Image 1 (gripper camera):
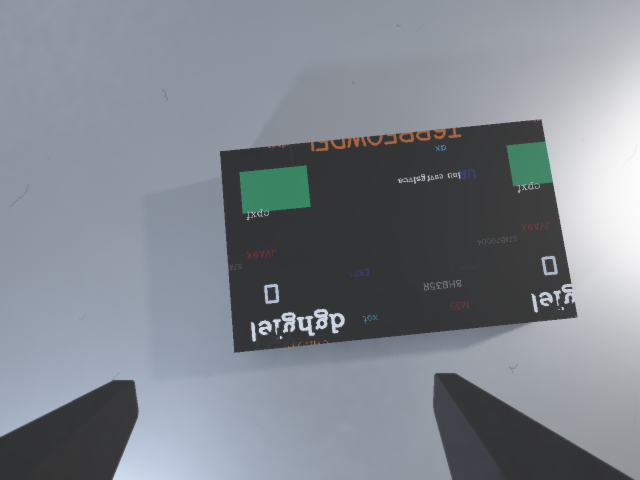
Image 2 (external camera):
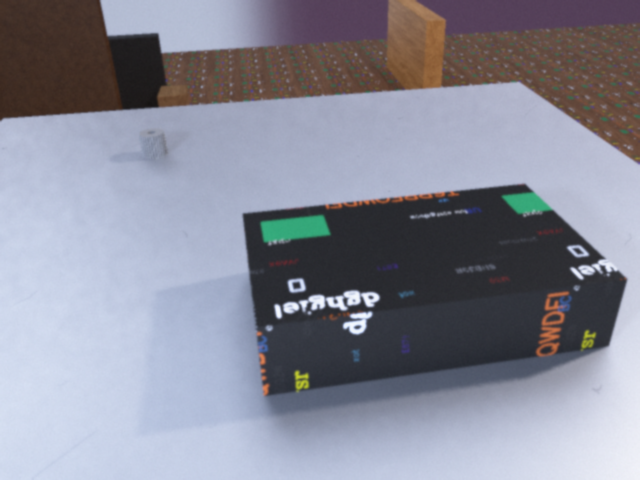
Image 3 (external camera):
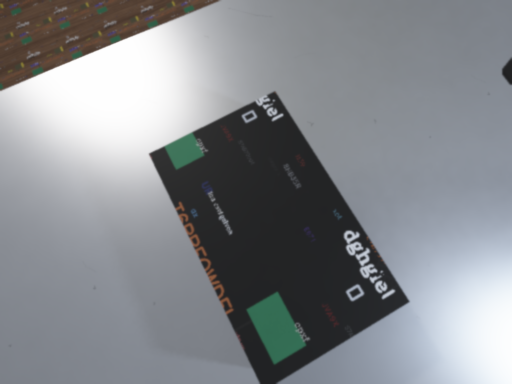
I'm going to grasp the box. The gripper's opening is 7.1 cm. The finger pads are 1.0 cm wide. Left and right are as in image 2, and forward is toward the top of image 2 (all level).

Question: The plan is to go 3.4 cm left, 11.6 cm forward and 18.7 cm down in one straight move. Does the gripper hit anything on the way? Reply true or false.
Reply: true
